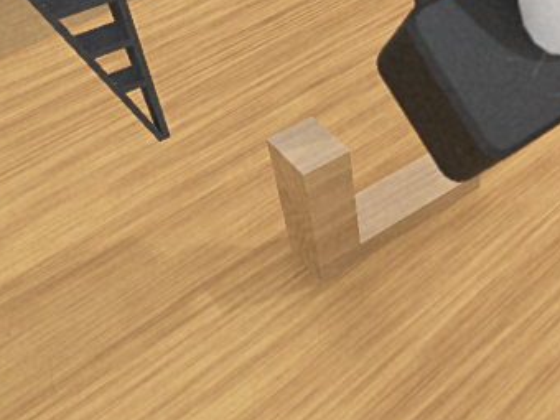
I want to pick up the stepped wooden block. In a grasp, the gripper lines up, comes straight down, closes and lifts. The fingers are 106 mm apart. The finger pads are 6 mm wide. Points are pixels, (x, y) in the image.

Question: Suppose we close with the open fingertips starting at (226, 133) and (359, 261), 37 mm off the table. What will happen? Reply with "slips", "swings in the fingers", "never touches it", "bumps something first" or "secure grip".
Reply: secure grip
